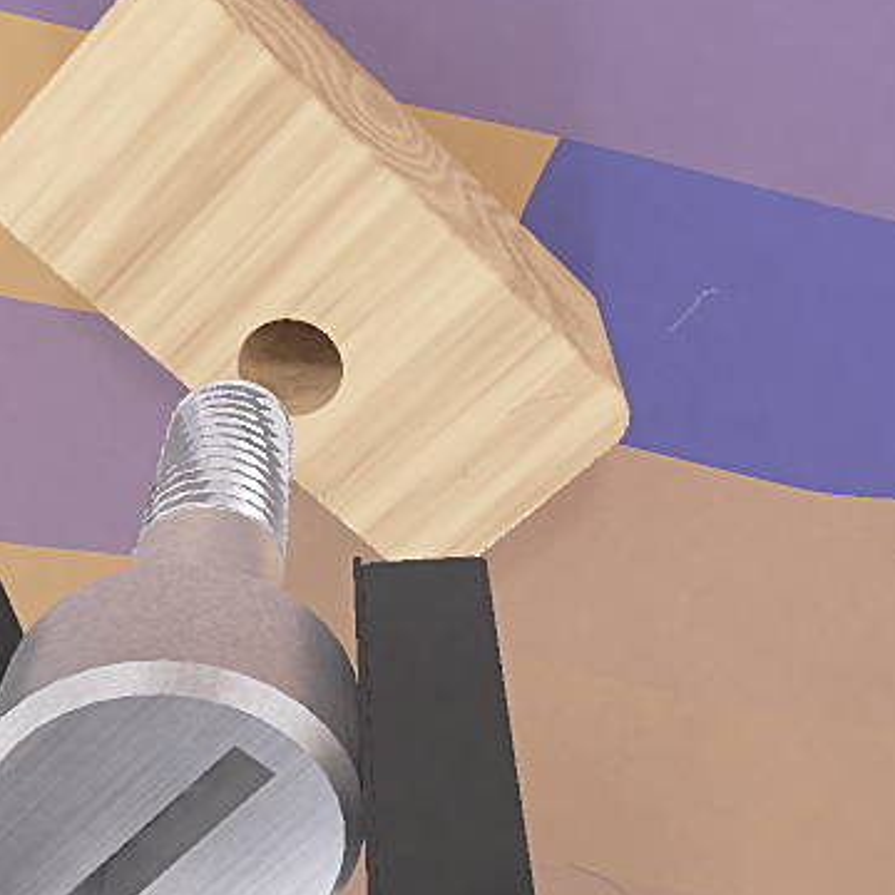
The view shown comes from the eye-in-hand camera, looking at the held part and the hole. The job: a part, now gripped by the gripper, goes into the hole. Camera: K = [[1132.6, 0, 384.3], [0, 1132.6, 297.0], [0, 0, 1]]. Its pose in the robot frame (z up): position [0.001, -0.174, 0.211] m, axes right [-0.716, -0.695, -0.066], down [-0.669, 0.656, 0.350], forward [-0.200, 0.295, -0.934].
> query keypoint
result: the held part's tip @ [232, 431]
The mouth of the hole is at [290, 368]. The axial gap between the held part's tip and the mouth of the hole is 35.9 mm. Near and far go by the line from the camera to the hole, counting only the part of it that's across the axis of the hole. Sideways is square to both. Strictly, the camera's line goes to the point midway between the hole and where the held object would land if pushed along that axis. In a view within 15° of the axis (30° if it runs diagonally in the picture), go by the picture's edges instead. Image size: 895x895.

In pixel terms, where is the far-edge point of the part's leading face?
[214, 478]
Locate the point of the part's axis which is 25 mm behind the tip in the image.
[213, 539]
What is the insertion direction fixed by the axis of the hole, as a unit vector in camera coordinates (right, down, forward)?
[0.07, -0.35, 0.93]
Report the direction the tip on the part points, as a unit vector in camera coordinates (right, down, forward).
[-0.05, -0.35, 0.93]
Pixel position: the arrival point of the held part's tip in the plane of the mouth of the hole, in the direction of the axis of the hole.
[275, 326]
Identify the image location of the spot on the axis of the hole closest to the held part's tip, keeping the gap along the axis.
[250, 480]
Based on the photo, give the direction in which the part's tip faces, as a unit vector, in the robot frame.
[0.08, 0.08, -0.99]
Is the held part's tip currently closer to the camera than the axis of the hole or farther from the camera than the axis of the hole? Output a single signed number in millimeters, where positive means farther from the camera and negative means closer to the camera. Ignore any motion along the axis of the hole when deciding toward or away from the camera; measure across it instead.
-6
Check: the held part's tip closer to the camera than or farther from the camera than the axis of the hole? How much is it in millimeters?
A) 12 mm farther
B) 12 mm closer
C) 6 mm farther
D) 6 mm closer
D
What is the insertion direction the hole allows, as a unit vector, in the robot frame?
[0.00, 0.00, -1.00]
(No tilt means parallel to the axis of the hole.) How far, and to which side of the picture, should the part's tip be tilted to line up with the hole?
6.1° to the right
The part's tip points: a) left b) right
a
